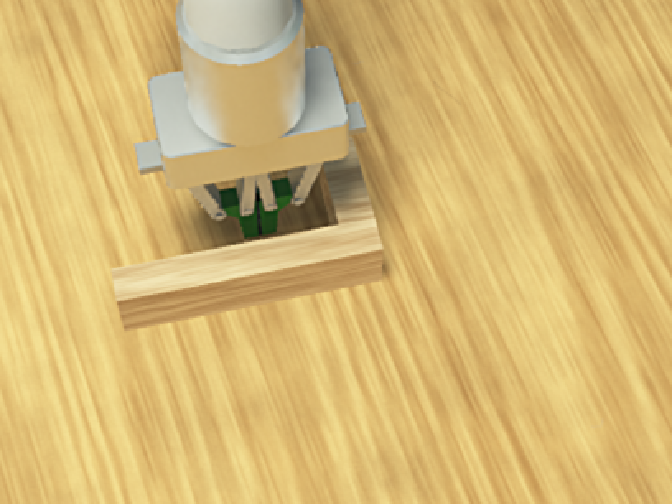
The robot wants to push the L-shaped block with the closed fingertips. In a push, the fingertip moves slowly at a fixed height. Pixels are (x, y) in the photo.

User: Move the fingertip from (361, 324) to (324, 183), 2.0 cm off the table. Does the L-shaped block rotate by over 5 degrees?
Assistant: Yes.
